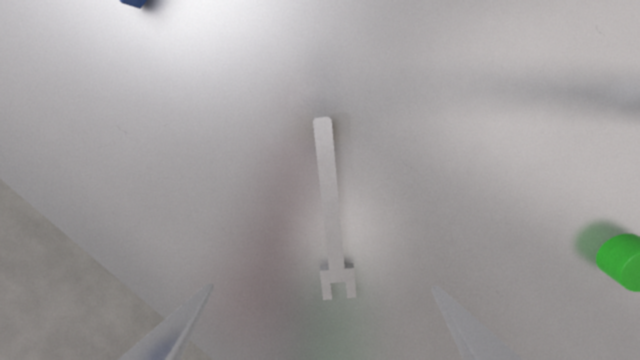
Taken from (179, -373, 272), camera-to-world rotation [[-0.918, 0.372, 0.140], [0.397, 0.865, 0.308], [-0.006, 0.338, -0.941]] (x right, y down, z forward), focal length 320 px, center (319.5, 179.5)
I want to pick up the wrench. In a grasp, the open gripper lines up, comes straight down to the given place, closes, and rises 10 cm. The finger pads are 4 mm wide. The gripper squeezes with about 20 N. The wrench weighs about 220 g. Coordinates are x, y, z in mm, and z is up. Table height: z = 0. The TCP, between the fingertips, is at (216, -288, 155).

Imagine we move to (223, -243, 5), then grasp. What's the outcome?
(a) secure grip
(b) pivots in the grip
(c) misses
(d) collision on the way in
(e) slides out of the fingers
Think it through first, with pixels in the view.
Open fingertips: (281, 221) and (386, 222)
Their height above the table: 5 mm
Way in: clear.
The fingers overlap it by 4 mm from their tips.
Width at the pads: 15 mm
Once gripped, the pads press on it about 5° from head-on.
Weight: about 220 g
Center of mass: (332, 223), 2 mm horizontally from the middle of where it's gripped
The pads can hold that.
Answer: a
